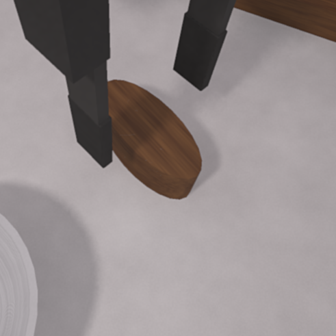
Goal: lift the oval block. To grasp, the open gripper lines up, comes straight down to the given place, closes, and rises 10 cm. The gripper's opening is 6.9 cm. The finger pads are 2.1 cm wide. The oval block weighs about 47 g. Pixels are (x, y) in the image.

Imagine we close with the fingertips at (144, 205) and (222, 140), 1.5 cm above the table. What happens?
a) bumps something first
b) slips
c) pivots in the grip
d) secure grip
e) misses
d
